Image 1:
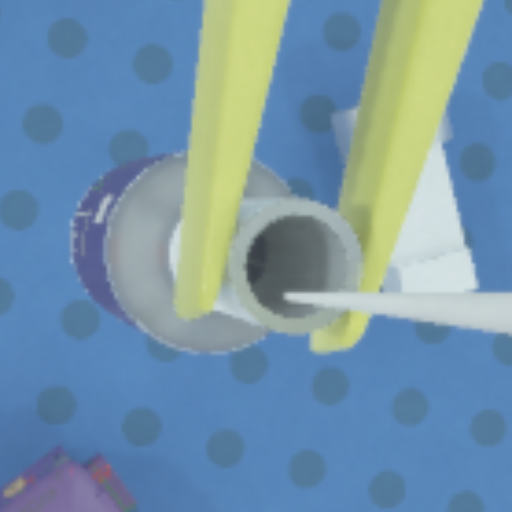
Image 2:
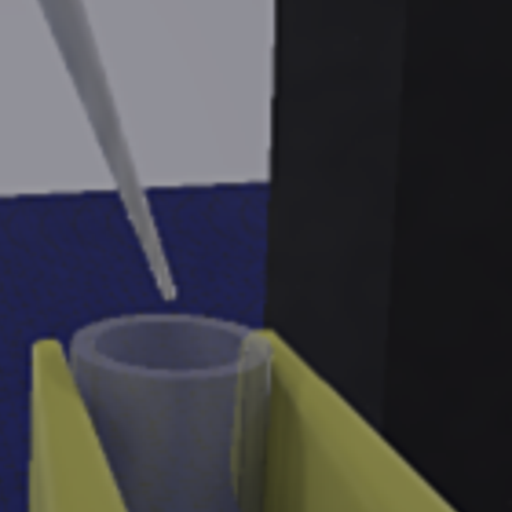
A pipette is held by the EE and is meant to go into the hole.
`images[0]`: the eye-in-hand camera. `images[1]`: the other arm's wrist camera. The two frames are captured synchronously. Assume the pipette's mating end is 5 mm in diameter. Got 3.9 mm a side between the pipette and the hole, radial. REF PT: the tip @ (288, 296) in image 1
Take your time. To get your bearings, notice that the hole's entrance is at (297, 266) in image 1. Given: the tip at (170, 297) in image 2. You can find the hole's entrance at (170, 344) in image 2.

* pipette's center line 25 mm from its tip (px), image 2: (77, 45)
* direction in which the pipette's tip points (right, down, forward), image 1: [-0.55, -0.01, 0.83]

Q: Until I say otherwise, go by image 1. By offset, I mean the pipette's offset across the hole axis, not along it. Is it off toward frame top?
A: No
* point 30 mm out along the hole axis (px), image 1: (358, 277)

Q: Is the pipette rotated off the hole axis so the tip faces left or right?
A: left

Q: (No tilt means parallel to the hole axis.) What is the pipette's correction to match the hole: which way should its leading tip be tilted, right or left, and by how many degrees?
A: Right, 22 degrees
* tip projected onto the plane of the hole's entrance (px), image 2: (169, 330)
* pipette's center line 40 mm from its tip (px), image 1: (507, 312)
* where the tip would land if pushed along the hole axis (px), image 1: (282, 295)

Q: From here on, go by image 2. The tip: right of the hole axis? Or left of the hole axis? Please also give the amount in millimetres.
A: left, 0.1 mm
